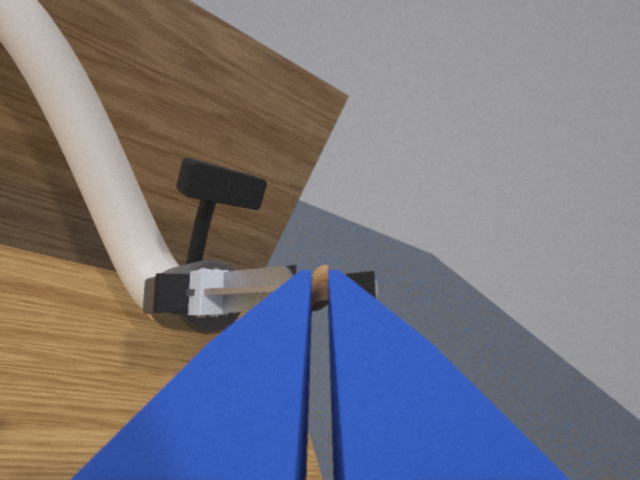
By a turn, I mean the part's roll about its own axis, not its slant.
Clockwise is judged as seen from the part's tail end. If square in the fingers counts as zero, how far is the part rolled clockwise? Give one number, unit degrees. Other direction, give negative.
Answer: -32
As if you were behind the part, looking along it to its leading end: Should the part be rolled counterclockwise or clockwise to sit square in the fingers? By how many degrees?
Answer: clockwise, 32°
